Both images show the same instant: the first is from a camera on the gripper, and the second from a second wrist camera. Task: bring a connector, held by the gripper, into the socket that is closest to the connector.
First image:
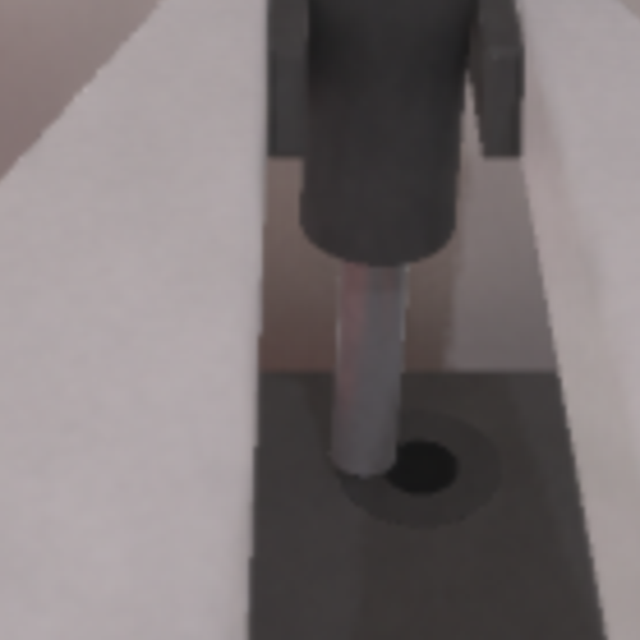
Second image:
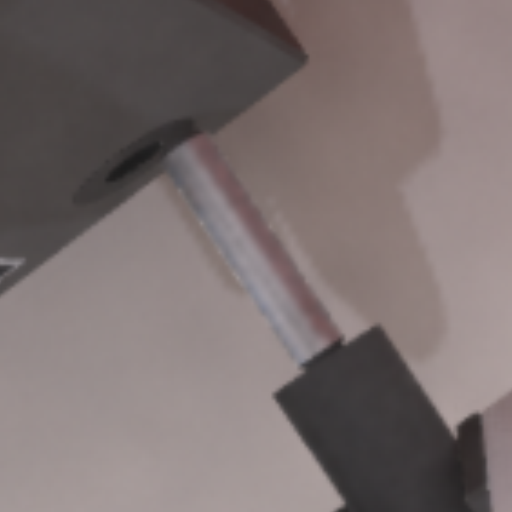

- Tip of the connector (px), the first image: (362, 461)
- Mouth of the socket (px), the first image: (420, 467)
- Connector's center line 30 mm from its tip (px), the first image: (388, 42)
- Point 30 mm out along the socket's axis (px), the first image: (435, 69)
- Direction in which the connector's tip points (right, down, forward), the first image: [-0.05, 0.85, 0.53]
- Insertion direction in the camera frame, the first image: [-0.02, 0.82, 0.58]
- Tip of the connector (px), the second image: (179, 140)
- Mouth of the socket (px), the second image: (133, 161)
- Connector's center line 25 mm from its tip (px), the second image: (382, 443)
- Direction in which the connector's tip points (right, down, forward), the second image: [-0.56, -0.83, -0.06]
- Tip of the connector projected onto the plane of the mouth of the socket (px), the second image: (172, 130)
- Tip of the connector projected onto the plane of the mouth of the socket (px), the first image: (362, 471)
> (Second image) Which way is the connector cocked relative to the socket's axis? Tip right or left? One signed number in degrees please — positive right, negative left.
1
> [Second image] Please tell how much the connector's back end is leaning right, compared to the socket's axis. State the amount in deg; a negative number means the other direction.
-1
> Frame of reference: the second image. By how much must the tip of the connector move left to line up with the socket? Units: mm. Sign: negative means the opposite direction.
3.4
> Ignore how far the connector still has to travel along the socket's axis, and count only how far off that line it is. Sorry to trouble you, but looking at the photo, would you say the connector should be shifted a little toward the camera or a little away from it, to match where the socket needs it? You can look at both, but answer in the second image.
away
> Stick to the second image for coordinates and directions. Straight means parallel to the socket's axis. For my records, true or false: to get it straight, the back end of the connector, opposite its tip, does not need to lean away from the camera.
True
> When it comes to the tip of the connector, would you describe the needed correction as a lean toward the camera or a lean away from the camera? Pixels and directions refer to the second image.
Away
